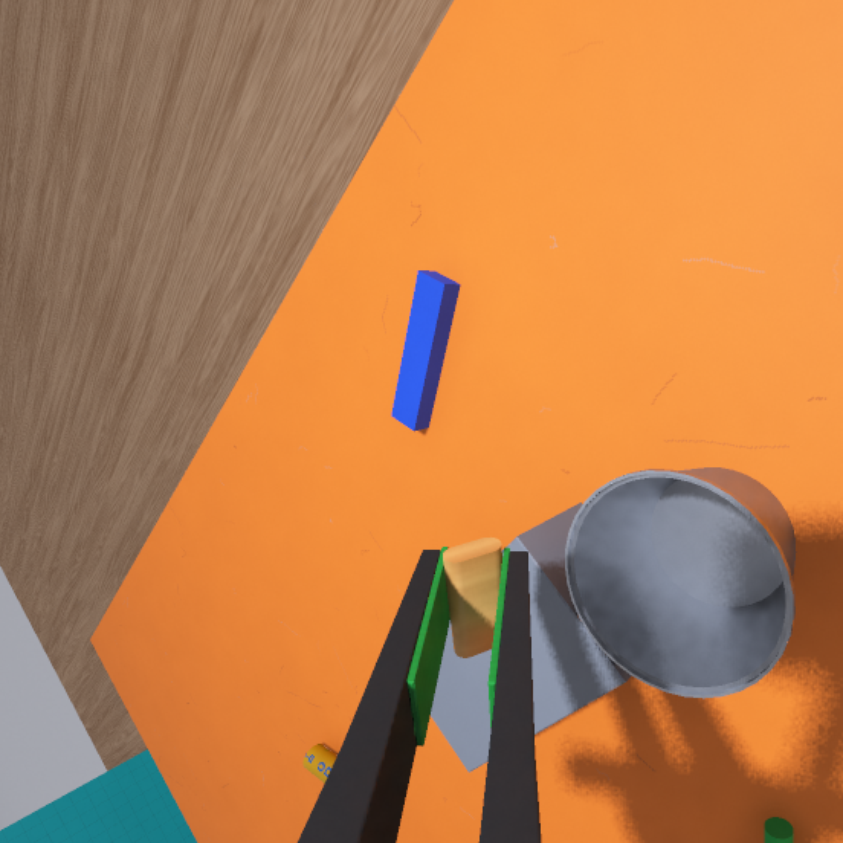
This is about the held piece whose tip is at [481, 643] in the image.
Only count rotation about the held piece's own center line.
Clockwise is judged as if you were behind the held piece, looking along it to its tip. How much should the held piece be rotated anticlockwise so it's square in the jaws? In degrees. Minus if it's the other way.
-29
